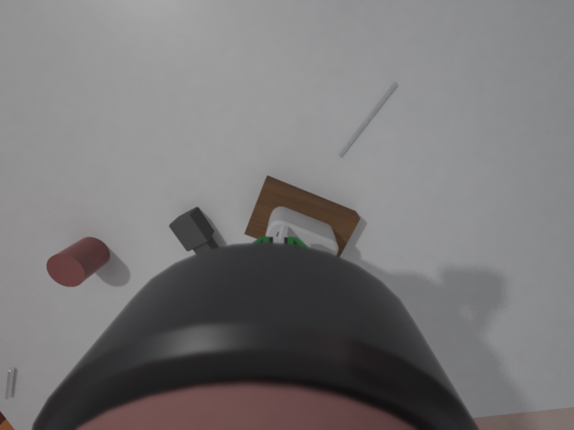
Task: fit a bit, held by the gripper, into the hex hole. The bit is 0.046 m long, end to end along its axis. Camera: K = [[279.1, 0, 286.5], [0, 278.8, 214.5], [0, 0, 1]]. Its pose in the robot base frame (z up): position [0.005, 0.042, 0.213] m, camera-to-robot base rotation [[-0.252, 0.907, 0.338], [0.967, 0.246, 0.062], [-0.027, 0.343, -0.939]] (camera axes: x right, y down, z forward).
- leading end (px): (284, 228)
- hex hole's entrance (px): (280, 235)
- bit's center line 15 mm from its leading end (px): (282, 238)
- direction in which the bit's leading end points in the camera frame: [0.09, -0.34, 0.94]
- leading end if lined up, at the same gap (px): (280, 236)
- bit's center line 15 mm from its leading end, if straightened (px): (283, 238)
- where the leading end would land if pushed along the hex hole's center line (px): (284, 227)
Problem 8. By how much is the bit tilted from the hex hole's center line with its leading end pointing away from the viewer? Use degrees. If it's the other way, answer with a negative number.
0
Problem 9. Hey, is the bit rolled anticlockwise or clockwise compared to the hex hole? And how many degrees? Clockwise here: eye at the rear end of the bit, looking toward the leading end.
Unclear from this view: probably between 12° anticlockwise and 43° anticlockwise. A closer look or another angle would help.
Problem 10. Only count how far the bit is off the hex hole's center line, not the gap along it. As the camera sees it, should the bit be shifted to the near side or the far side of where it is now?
the far side
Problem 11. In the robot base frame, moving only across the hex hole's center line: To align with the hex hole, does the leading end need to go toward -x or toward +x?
+x
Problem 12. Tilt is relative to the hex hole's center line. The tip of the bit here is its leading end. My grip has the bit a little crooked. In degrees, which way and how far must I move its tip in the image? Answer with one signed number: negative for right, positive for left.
3°
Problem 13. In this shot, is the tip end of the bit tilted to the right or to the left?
It's tilted to the right.
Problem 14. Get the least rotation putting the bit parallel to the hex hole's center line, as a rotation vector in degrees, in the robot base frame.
[-3, -1, 0]
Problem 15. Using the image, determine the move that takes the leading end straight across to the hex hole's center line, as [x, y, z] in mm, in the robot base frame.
[6.0, -0.9, 0.0]
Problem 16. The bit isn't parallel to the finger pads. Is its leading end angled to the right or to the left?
right
